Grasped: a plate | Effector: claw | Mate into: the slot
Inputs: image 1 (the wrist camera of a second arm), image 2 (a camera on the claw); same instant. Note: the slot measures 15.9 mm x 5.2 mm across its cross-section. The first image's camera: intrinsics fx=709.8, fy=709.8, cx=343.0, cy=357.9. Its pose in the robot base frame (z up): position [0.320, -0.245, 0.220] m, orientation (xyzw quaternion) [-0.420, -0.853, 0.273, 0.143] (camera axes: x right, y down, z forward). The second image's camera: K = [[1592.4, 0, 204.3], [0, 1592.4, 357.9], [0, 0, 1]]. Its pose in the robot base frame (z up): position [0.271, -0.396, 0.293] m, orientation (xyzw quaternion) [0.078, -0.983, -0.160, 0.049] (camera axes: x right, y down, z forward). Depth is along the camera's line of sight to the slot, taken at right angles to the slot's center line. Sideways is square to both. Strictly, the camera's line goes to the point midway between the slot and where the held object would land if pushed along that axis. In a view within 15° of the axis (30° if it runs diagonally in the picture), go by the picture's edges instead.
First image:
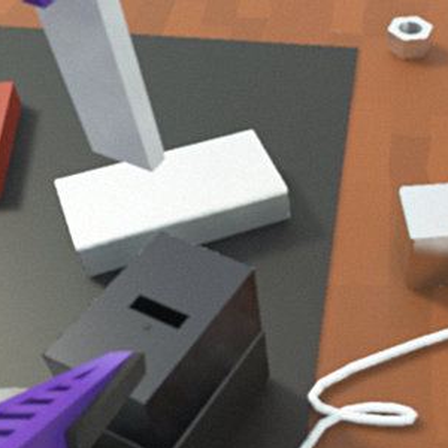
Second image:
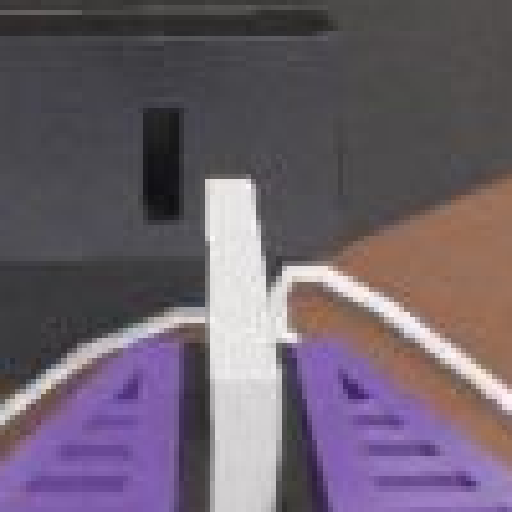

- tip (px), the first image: [129, 155]
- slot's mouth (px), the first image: [158, 311]
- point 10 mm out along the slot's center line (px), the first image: [150, 285]
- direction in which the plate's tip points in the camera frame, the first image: [0.02, 0.54, 0.84]
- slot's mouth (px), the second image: [162, 165]
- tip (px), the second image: [229, 246]
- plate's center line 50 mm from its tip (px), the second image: [240, 405]
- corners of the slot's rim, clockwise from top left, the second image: [142, 107], [181, 107], [182, 221], [144, 222]
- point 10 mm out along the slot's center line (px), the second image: [166, 181]
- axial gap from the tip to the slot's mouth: 45.6 mm
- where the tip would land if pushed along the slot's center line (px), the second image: [200, 161]
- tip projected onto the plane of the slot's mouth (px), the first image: [169, 297]
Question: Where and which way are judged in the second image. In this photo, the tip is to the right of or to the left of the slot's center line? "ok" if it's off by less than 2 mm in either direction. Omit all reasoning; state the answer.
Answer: right
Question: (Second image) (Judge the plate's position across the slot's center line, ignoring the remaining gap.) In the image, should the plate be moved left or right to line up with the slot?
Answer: Left
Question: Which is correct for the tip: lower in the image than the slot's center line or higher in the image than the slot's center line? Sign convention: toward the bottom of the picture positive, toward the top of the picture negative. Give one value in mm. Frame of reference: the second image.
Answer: -0.4
